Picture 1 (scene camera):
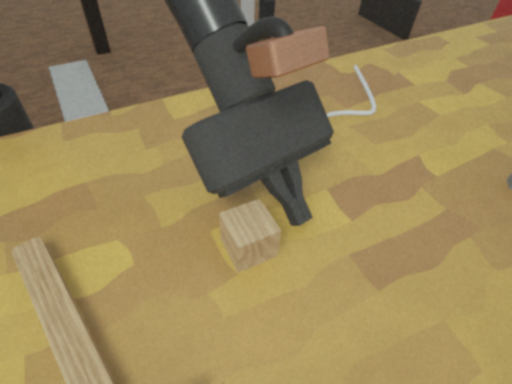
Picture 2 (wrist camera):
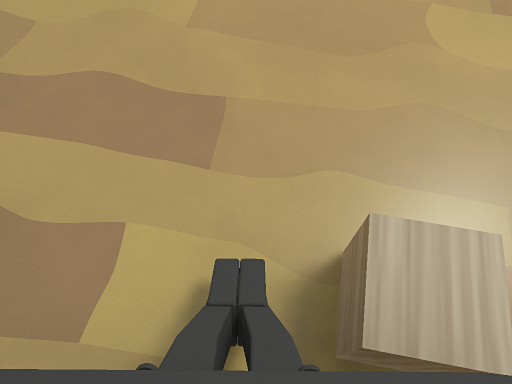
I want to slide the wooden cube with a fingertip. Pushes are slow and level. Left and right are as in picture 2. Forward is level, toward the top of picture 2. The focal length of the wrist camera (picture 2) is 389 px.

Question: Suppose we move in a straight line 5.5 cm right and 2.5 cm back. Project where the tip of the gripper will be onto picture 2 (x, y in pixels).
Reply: [395, 348]

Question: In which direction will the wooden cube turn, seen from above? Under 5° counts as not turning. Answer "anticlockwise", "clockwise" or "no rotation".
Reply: anticlockwise

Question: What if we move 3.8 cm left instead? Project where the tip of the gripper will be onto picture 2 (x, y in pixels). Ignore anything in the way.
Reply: [137, 277]

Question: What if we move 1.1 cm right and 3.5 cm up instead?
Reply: [274, 249]

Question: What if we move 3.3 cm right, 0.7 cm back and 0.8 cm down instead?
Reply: [325, 301]

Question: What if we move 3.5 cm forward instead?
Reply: [241, 195]
